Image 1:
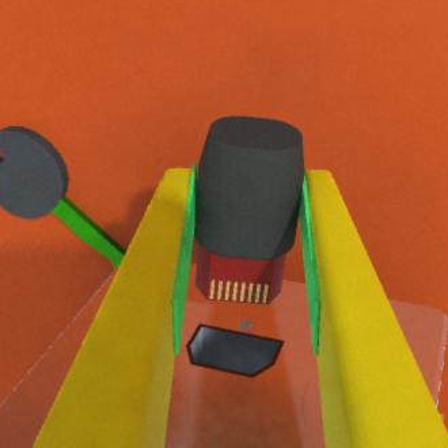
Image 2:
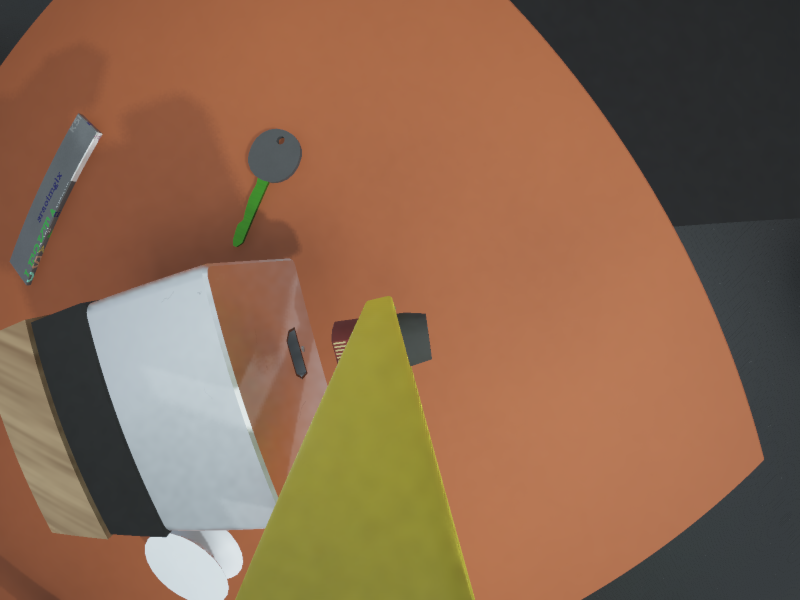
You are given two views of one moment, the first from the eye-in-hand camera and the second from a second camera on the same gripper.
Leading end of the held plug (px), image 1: (238, 286)
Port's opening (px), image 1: (231, 351)
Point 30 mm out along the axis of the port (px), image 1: (232, 193)
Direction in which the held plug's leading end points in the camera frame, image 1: [-0.11, 0.91, 0.41]
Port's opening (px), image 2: (296, 354)
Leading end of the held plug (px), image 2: (337, 348)
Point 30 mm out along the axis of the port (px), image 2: (390, 333)
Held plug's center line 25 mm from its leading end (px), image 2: (419, 337)
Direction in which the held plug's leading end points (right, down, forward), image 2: [-0.99, 0.14, 0.06]
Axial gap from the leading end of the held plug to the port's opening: 0.0131 m
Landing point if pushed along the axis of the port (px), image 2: (297, 357)
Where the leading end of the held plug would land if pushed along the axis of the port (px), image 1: (237, 351)
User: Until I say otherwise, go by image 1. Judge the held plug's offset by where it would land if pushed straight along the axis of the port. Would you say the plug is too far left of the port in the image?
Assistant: No
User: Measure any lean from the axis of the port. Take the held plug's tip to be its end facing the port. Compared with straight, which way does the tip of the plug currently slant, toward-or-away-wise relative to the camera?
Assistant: Away from the camera
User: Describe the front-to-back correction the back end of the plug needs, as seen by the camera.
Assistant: Leaning away from the camera
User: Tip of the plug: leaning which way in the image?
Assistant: Left
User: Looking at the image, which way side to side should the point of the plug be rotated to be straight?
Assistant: Right
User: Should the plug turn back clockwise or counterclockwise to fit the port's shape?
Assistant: clockwise
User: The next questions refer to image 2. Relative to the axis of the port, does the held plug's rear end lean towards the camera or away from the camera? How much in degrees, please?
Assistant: Away, 1 degree
